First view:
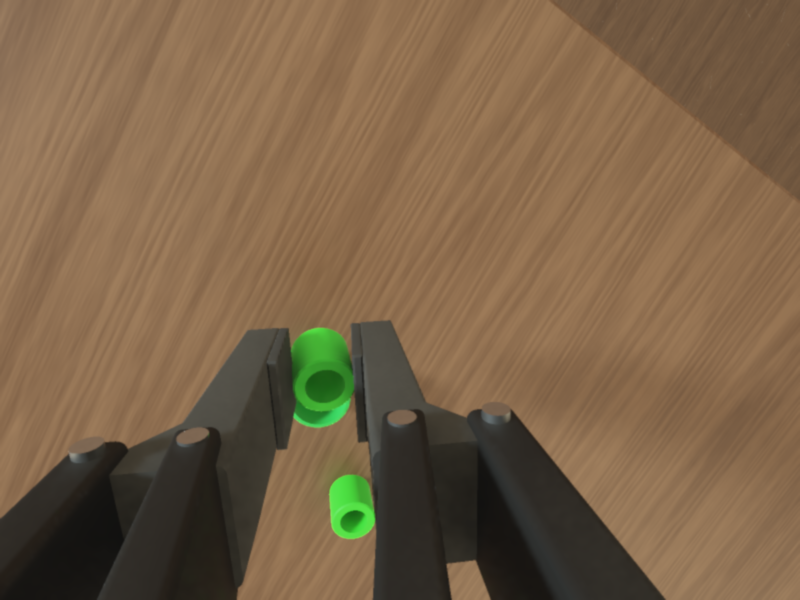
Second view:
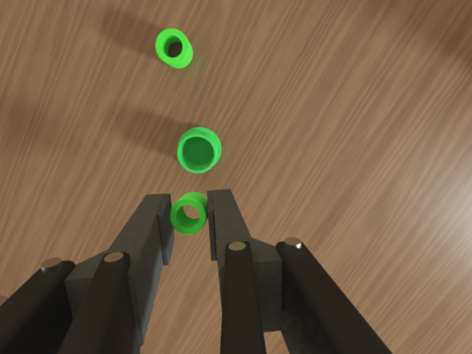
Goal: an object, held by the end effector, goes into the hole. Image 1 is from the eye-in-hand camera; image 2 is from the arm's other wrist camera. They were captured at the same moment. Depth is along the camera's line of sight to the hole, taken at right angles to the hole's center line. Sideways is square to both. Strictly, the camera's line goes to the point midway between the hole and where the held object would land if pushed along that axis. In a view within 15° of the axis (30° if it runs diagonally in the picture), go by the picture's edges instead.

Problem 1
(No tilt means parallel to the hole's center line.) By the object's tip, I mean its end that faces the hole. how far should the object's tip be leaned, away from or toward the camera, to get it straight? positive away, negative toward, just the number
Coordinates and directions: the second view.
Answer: -6.8°
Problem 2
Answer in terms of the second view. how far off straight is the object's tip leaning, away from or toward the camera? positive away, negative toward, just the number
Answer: +6.8°
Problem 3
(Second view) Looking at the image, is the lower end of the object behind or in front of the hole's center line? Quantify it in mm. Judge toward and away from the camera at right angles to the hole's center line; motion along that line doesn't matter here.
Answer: behind, 23 mm
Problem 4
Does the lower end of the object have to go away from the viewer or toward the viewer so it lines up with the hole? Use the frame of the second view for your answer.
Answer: toward
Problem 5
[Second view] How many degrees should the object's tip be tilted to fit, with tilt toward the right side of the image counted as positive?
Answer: -5.9°
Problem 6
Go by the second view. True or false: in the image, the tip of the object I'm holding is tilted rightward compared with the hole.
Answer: True
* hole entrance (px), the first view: (319, 400)
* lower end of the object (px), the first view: (319, 352)
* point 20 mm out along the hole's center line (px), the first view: (321, 432)
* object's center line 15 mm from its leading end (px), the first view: (324, 382)
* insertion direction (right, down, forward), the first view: [-0.18, -0.28, 0.94]
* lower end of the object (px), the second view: (194, 208)
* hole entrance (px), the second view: (197, 153)
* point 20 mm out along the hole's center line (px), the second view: (192, 161)
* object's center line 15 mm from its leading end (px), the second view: (188, 215)
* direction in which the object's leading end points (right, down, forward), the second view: [0.02, -0.10, 0.99]
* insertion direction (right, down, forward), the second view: [-0.04, -0.25, 0.97]
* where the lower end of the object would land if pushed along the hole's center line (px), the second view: (197, 197)
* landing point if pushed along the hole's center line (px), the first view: (318, 332)
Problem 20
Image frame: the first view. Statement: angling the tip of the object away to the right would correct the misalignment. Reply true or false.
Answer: true
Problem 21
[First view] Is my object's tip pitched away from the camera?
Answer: No.
